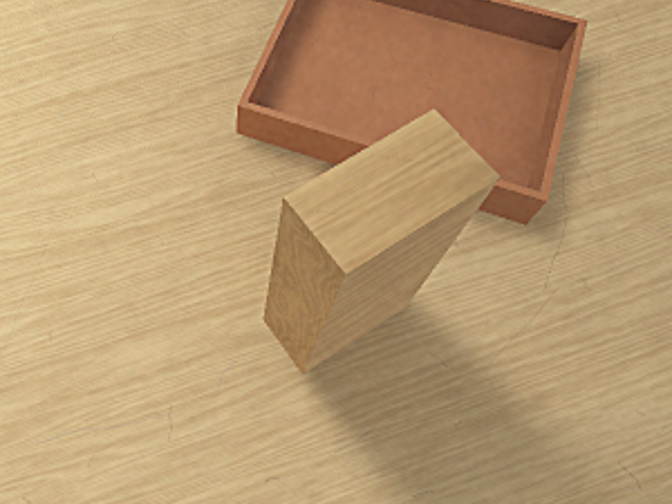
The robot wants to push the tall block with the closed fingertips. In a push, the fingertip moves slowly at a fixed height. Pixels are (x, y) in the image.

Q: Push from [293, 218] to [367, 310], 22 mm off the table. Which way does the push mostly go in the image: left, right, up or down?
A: down

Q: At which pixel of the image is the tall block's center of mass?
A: [357, 262]

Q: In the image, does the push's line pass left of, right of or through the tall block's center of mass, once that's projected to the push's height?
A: Right of it

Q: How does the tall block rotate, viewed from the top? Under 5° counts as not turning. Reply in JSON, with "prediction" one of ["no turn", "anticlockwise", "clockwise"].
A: {"prediction": "clockwise"}
